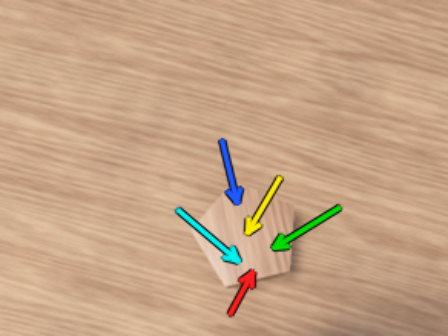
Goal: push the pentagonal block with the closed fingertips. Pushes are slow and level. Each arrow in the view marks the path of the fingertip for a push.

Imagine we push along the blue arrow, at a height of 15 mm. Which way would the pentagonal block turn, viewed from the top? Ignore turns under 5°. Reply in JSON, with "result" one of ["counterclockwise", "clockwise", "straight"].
{"result": "straight"}
